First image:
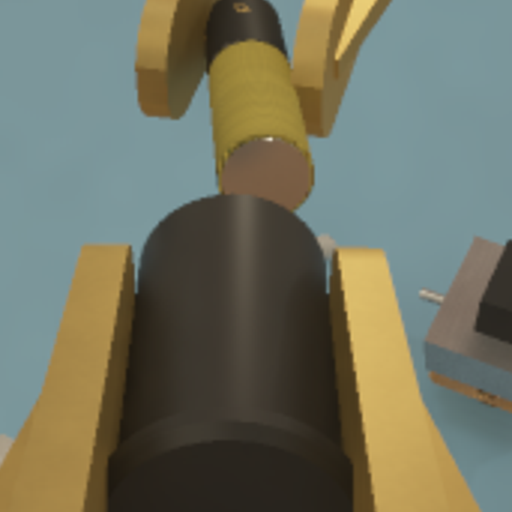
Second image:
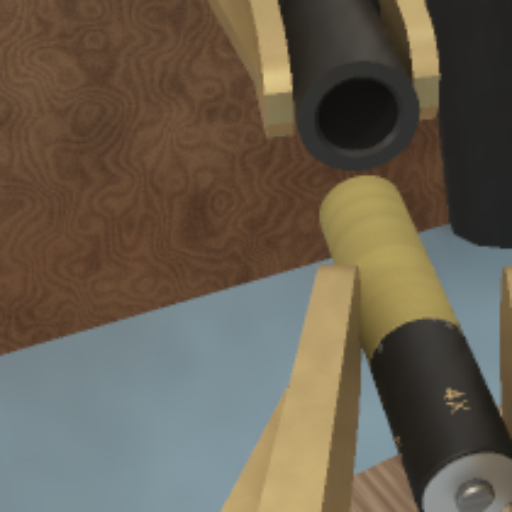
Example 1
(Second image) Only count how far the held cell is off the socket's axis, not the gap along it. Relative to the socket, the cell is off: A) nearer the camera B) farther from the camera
B
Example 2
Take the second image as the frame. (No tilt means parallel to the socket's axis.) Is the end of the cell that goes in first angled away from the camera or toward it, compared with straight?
toward
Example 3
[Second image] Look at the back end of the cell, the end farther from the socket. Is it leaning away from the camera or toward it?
Away
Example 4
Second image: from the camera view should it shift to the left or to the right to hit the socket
to the right
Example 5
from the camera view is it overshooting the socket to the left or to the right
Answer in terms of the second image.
to the left
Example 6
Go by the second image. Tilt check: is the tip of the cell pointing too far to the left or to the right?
left
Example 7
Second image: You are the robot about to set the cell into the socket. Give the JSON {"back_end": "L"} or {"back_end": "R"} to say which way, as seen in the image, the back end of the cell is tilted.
{"back_end": "R"}
